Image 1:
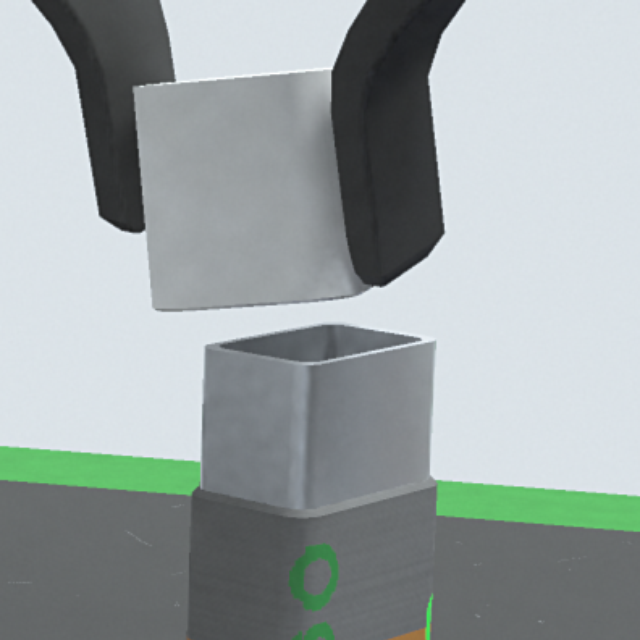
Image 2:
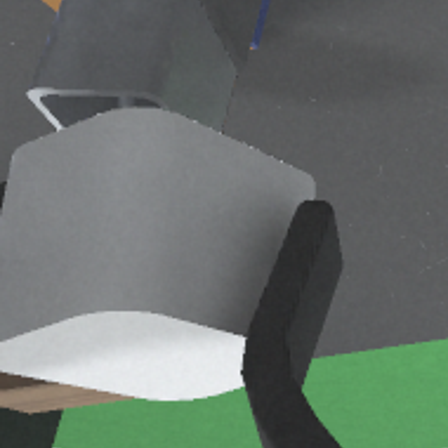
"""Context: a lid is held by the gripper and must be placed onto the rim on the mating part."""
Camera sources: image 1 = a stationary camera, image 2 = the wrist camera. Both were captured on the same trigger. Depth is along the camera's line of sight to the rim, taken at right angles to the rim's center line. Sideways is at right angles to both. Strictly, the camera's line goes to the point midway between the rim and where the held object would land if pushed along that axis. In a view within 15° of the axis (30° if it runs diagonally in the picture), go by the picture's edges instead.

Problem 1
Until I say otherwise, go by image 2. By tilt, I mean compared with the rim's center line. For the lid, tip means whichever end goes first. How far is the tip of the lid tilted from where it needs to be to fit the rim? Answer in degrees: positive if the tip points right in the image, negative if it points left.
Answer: -8°
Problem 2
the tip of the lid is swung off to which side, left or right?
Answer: left
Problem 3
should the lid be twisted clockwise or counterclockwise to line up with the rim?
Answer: clockwise
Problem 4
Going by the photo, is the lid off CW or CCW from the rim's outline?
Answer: It's off 28° CCW.
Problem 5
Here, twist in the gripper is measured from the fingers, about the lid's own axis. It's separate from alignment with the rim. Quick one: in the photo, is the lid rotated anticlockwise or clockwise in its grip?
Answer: It's rotated anticlockwise in its grip.
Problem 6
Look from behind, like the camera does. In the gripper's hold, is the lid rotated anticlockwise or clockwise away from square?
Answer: It's rotated anticlockwise by 28 degrees.
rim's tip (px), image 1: (321, 342)
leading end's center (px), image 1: (274, 293)
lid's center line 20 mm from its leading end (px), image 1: (257, 88)
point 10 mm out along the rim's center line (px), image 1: (325, 240)
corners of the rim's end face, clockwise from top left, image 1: (195, 346), (333, 320), (444, 338), (308, 366)
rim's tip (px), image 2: (125, 135)
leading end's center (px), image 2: (174, 170)
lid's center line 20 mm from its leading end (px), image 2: (154, 347)
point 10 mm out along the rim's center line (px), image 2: (99, 218)
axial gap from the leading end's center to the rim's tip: 4.0 mm
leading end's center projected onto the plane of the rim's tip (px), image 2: (183, 138)
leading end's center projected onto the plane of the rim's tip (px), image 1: (273, 333)
